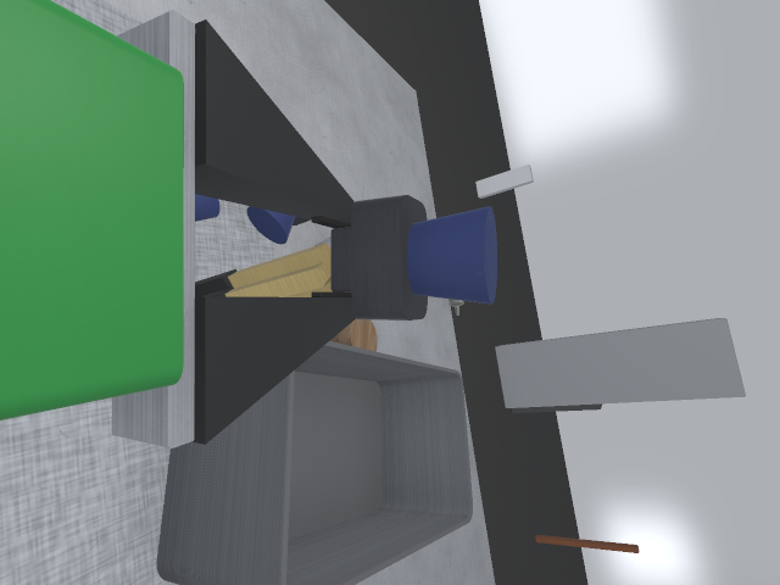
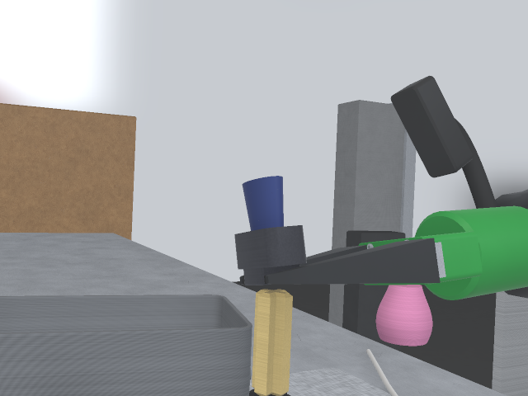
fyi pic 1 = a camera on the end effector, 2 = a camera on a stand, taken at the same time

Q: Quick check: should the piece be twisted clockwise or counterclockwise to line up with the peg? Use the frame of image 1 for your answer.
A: counterclockwise
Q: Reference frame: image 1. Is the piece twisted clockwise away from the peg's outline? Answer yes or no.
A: Yes
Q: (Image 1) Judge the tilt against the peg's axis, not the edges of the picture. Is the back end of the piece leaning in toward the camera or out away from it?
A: away
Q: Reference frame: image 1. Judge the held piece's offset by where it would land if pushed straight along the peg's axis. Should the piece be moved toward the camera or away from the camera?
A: toward the camera
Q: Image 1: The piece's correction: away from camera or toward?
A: Toward the camera.
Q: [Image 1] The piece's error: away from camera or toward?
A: Away from the camera.
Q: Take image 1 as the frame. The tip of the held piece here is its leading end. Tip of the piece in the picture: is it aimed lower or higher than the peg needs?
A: higher
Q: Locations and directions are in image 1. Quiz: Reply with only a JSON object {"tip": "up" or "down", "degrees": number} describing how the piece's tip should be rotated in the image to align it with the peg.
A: {"tip": "down", "degrees": 11}
